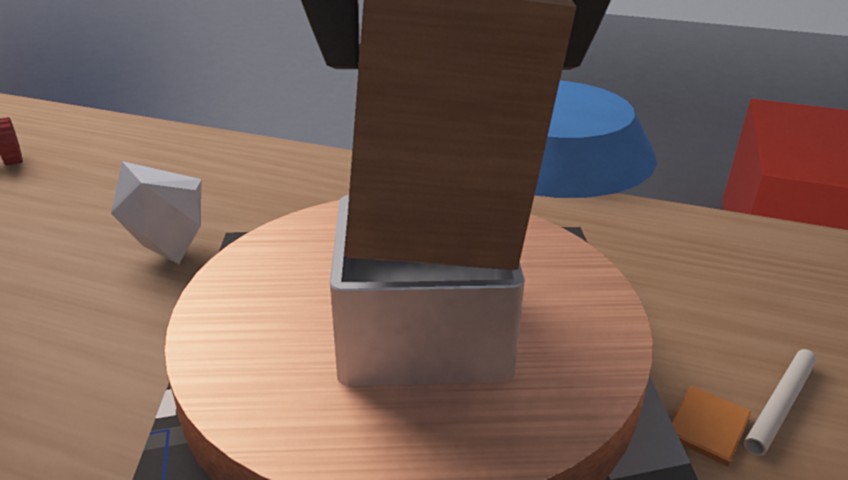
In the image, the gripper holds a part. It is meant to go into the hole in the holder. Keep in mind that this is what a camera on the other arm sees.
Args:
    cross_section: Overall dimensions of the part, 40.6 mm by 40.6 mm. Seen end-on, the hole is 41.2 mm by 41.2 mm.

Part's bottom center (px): (427, 224)
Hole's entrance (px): (423, 235)
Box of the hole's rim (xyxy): [340, 196, 514, 282]
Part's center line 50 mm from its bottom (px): (454, 27)
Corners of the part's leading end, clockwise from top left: (354, 185), (490, 197), (513, 270), (347, 257)
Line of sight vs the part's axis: 62.2 deg
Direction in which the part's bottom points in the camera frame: [-0.12, 0.87, 0.48]
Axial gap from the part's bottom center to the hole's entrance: 4 mm
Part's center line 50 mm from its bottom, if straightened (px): (430, 28)
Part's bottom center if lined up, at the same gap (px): (424, 220)
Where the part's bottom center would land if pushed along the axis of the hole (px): (426, 238)
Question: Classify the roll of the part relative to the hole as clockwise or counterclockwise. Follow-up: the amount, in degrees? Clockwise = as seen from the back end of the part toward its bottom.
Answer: 0.0 deg
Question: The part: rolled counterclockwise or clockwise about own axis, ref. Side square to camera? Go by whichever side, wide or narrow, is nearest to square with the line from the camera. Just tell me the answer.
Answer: Counterclockwise
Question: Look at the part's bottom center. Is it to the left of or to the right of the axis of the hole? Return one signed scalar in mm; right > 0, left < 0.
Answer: 1
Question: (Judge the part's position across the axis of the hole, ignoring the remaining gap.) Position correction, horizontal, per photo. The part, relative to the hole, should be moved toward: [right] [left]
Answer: Left
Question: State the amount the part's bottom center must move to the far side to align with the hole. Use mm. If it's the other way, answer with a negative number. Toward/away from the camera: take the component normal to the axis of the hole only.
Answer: 2
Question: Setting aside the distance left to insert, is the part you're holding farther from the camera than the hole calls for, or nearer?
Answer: Nearer
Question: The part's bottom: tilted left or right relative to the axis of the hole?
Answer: Left
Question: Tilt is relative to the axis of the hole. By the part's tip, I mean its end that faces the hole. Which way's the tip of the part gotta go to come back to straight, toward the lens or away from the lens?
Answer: Away
